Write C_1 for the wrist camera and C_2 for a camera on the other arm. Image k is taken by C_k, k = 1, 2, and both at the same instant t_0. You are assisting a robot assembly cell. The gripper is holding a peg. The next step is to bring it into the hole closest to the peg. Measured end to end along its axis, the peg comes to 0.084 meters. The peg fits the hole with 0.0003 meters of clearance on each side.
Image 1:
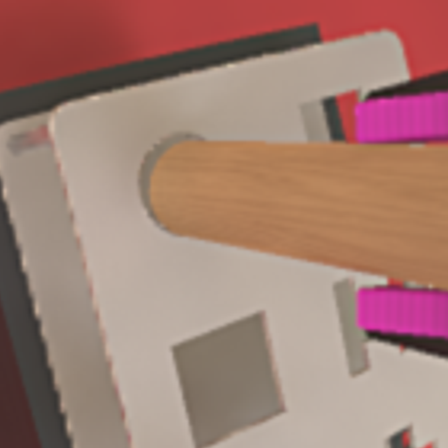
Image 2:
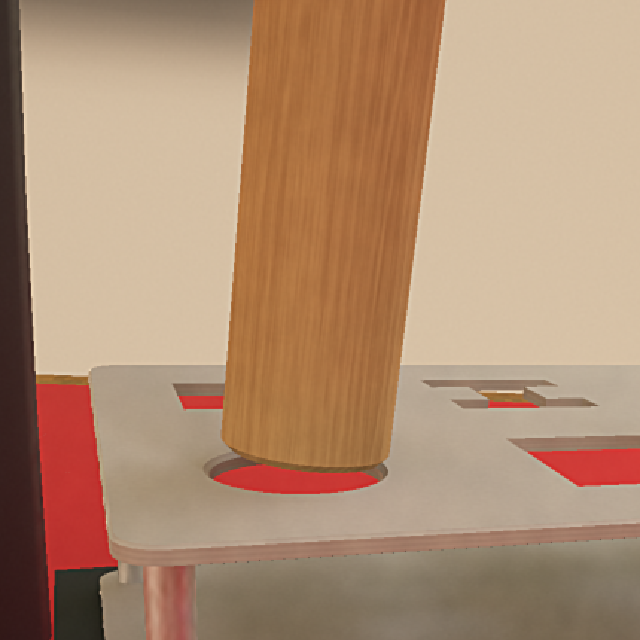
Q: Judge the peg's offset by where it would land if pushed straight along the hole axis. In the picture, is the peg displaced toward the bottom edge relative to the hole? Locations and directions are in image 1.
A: Yes

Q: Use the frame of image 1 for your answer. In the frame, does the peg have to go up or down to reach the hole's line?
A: It has to go up in the frame.

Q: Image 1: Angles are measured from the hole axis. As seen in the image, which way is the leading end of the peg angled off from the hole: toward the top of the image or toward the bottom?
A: top

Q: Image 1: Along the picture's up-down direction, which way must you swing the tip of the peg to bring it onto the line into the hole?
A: Downward

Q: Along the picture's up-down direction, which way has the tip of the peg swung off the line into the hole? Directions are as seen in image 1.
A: Upward
